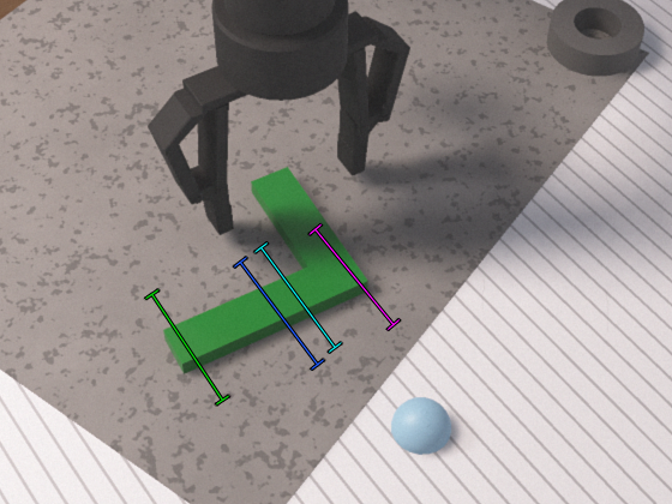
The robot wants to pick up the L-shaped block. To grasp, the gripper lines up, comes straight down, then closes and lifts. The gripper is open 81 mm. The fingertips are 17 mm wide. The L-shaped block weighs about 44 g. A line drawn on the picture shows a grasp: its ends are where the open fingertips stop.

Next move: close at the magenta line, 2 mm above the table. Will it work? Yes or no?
No
